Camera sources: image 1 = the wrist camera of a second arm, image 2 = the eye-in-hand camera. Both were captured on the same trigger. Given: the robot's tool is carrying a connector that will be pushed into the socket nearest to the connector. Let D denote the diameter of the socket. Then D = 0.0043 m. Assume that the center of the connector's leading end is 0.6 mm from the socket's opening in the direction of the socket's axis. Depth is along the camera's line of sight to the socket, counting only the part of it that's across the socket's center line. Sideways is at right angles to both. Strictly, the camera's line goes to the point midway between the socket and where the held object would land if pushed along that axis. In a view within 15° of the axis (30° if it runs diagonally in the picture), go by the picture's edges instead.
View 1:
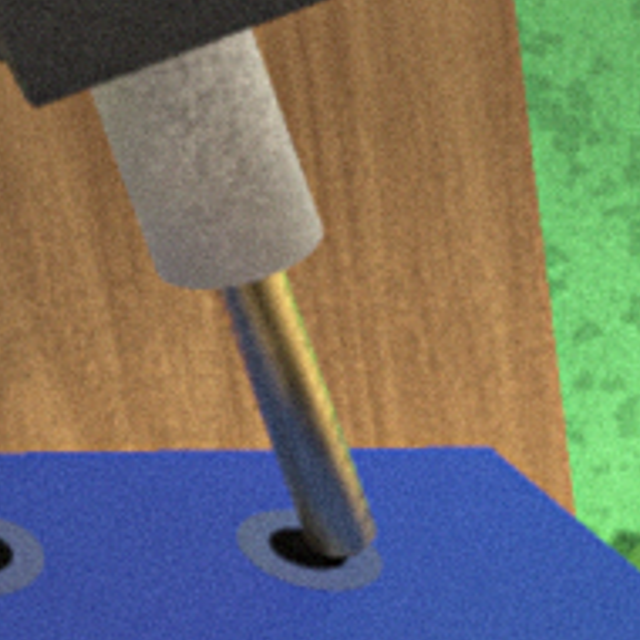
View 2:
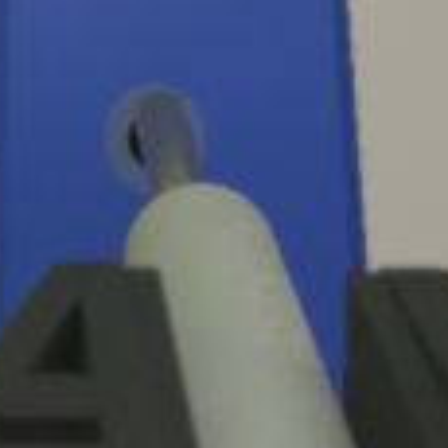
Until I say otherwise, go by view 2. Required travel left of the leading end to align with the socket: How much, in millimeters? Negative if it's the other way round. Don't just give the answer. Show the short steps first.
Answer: Leading end at [159, 112], socket at [155, 139]
Gap along the axis ≈ 0.6 mm
Pushed straight in, it lands at [158, 111]
Its miss has a component of 4.5 px right
Scale that way ≈ 12.88 px/mm
Offset = 4.5 / 12.88 = 0.3 mm
Answer: 0.3
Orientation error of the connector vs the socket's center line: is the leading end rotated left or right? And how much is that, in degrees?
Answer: 0°
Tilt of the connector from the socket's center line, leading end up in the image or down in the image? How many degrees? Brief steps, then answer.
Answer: Leading end at [159, 112]
30 mm back along its center line: [240, 402]
If it were straight, that would be at [231, 185]
The difference has a component of 226.7 px down in the image
At about 21.79 px/mm, that's 226.7 / 21.79 = 10.4 mm
Its tail end leans asin(10.4 / 30) = 20° that way, so its leading end points up in the image
Answer: Up, 20°
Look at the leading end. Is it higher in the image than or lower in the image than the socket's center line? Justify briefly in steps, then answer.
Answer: Leading end at [159, 112], socket at [155, 139]
Gap along the axis ≈ 0.6 mm
Pushed straight in, it lands at [158, 111]
Its miss has a component of 27.6 px up in the image
Scale that way ≈ 14.31 px/mm
Offset = 27.6 / 14.31 = 1.9 mm
Answer: Higher
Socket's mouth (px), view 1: [307, 548]
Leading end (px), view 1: [343, 540]
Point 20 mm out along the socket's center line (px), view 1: [308, 201]
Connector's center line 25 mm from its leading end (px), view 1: [195, 132]
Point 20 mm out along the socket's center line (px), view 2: [195, 188]
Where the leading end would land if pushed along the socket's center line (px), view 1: [343, 551]
